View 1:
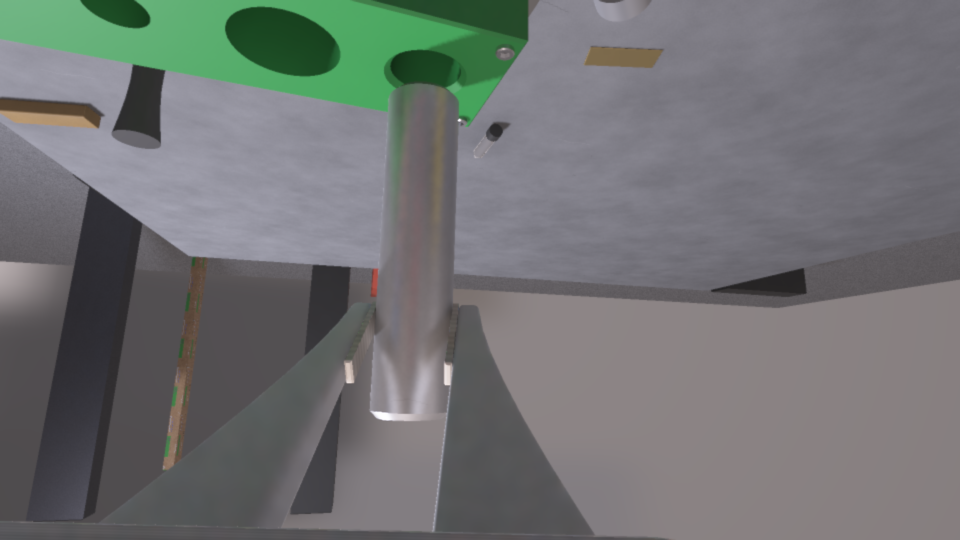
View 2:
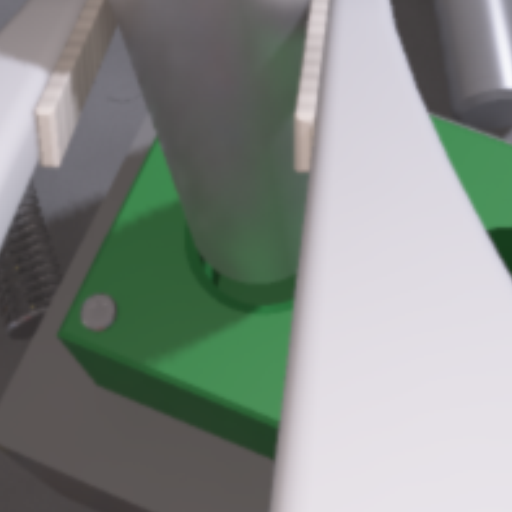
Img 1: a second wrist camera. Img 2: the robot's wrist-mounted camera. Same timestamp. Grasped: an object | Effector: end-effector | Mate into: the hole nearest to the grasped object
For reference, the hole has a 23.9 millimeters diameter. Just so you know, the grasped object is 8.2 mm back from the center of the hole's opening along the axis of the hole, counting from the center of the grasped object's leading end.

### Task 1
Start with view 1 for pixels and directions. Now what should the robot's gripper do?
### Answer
It's lined up and straight, so slide it straight in.
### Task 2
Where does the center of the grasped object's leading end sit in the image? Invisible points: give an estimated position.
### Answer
[424, 97]
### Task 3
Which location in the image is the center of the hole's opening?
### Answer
[425, 75]
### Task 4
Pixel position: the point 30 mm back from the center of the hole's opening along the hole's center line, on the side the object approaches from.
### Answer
[421, 158]
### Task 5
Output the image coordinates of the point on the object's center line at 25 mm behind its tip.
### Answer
[421, 167]
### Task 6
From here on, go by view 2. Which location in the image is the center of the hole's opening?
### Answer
[266, 230]
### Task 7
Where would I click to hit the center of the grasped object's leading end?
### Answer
[262, 215]
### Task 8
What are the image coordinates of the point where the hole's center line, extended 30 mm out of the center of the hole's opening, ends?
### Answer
[251, 167]
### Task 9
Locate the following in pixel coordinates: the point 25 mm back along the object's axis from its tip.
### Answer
[250, 158]
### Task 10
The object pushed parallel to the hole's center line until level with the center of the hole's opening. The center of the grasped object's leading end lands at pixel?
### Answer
[265, 231]
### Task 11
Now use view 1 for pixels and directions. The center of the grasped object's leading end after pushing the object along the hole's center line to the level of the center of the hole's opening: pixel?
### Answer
[425, 75]
